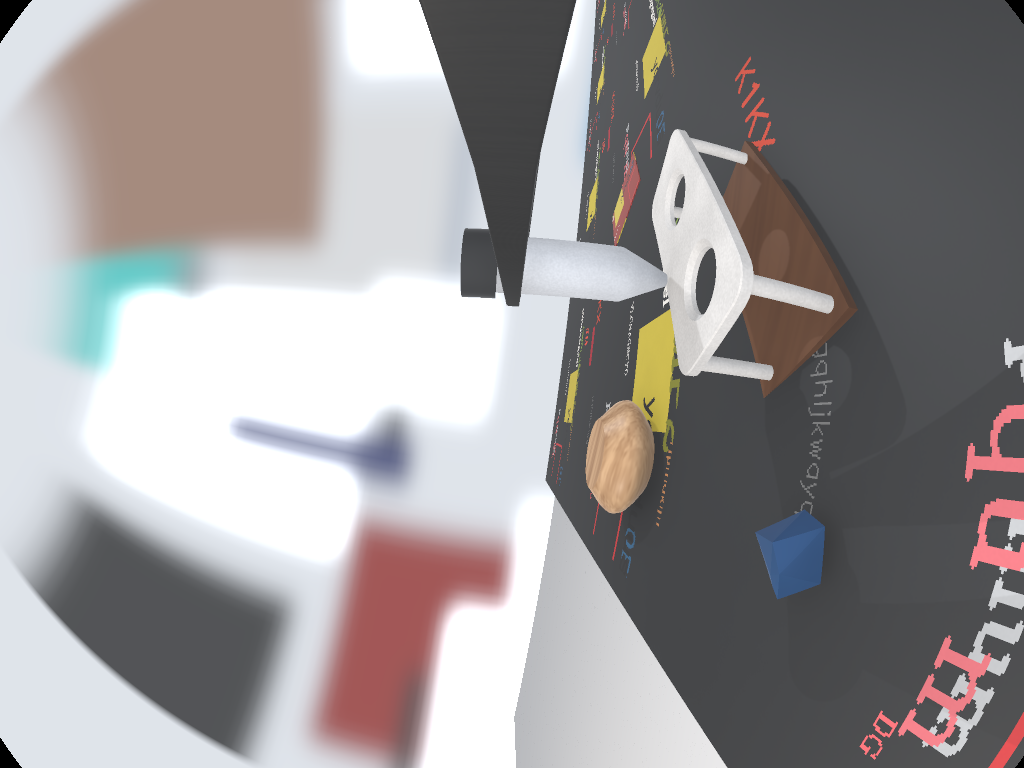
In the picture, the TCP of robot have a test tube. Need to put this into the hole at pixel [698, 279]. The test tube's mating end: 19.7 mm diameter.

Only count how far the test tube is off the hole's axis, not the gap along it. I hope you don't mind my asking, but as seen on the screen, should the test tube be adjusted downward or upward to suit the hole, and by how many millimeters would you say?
Upward, 2 mm
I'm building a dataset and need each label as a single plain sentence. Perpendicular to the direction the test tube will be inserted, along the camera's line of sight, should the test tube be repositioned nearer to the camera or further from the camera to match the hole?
It should be repositioned nearer to the camera.
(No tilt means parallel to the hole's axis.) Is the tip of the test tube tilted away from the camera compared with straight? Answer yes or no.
yes
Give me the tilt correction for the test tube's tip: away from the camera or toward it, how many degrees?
Toward the camera, 8°
